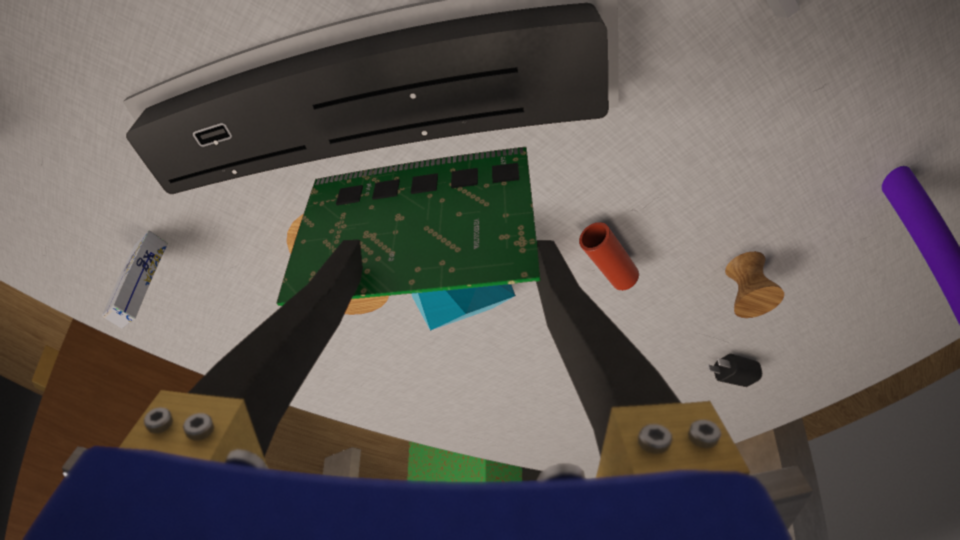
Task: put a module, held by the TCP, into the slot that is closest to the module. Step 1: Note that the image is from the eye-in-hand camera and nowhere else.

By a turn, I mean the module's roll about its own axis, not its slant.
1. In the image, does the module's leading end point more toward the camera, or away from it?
Away
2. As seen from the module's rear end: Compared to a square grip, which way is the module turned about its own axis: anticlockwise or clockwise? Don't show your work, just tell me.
Anticlockwise
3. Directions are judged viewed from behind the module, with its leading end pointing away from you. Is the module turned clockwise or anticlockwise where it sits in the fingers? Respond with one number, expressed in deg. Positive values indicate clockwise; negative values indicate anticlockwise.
-10
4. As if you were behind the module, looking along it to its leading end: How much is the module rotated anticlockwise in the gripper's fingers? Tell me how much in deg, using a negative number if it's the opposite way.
+10
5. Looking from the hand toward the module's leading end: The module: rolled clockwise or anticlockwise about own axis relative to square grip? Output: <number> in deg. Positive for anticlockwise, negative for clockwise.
+10
